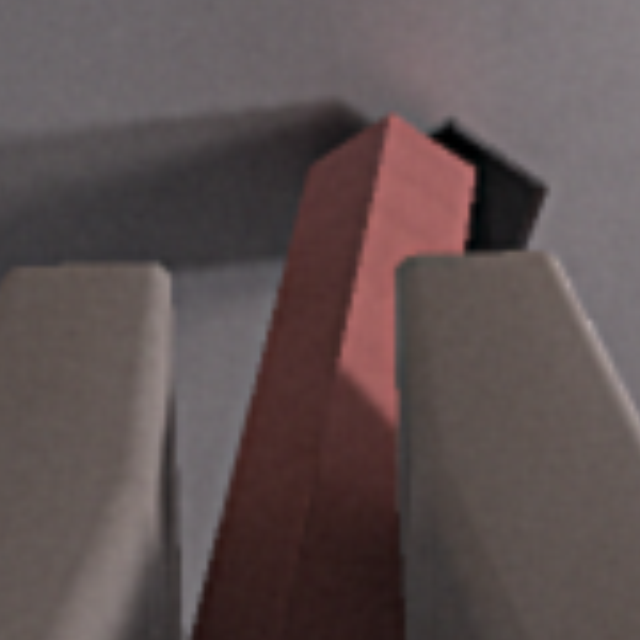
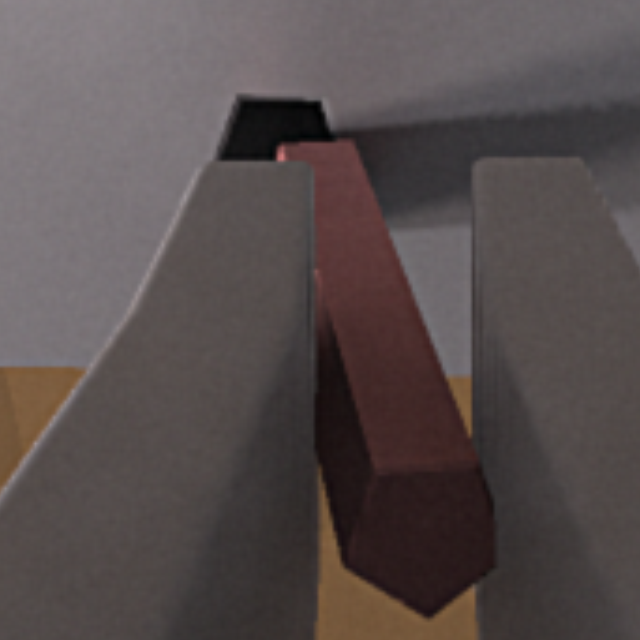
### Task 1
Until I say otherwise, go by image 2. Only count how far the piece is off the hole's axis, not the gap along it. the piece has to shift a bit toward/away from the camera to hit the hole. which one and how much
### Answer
toward, 2 mm

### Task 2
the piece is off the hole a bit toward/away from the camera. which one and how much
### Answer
away, 2 mm

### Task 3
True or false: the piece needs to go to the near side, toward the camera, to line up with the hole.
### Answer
True

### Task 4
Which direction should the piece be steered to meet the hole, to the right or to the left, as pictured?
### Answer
It should be steered to the left.

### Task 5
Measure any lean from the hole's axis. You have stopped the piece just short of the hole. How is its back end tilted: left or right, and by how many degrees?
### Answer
Right, 6.2°

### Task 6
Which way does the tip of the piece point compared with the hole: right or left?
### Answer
Left

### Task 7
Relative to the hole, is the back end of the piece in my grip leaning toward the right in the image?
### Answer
Yes

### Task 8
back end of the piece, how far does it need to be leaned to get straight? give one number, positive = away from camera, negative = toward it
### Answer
+5.7°

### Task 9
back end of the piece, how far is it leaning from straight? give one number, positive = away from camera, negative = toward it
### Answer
-5.7°

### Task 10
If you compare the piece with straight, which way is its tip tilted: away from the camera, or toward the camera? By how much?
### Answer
Away from the camera, 5.7 degrees
